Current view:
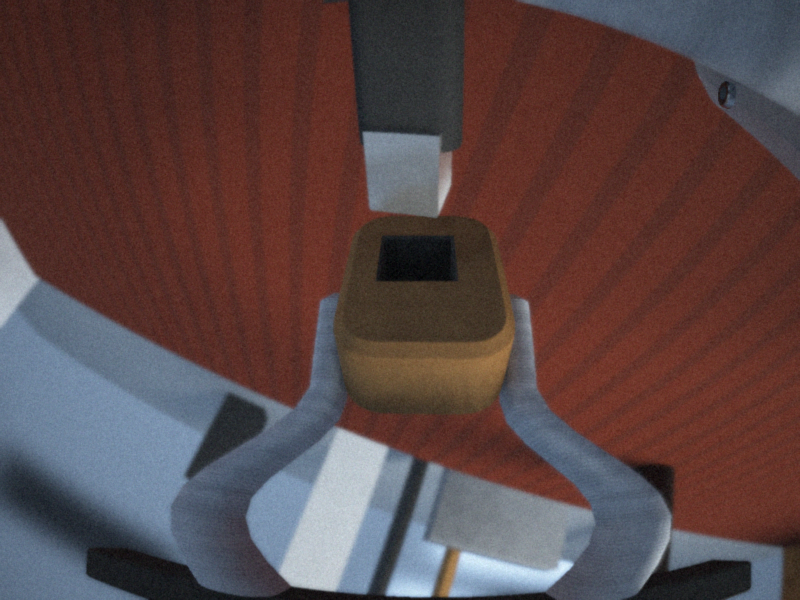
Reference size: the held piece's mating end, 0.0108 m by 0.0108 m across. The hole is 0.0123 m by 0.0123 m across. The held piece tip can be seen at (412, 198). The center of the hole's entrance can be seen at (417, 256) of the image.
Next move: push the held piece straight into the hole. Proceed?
No. Roll the held piece 13 deg counterclockwise, as seen from its rear end. Shift the held piece 1 mm right and 2 mm to the near side. Then push it straight in.
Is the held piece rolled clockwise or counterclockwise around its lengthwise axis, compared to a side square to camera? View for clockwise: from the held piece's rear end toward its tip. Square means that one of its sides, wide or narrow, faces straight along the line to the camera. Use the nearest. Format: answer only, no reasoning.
Clockwise
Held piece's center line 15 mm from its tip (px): (409, 109)
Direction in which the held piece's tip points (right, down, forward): [0.04, 0.72, 0.69]
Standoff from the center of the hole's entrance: 10 mm
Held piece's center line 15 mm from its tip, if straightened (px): (409, 109)
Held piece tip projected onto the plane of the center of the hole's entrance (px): (413, 250)
